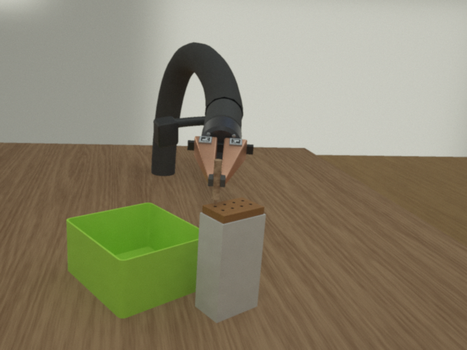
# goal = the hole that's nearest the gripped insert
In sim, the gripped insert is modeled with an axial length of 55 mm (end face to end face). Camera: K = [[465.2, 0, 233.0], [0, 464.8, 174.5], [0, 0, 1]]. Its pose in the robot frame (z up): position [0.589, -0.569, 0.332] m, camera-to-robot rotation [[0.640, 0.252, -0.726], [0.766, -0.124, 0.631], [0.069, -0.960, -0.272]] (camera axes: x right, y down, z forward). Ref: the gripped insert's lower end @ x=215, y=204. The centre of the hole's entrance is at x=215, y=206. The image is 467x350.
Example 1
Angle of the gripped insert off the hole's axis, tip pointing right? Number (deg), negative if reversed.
0
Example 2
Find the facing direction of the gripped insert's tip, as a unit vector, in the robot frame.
[0.00, 0.00, -1.00]
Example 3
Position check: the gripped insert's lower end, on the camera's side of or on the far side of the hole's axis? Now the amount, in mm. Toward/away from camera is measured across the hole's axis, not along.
Can't tell exactly from this view: probably between 13.0 mm to the camera's side and 2.0 mm to the far side. I'd look again from closer, or from another side.
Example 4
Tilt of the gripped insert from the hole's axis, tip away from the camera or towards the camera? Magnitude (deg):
0 degrees
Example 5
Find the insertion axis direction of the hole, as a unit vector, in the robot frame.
[0.00, 0.00, -1.00]
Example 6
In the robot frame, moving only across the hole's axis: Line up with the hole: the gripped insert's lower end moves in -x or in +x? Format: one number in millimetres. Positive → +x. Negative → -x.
0.0
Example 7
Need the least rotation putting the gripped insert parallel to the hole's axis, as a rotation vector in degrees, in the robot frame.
[0, 0, 0]
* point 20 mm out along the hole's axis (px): x=216, y=190
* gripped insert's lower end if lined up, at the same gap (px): x=215, y=204
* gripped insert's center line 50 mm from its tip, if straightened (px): x=217, y=164
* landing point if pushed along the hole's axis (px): x=215, y=206
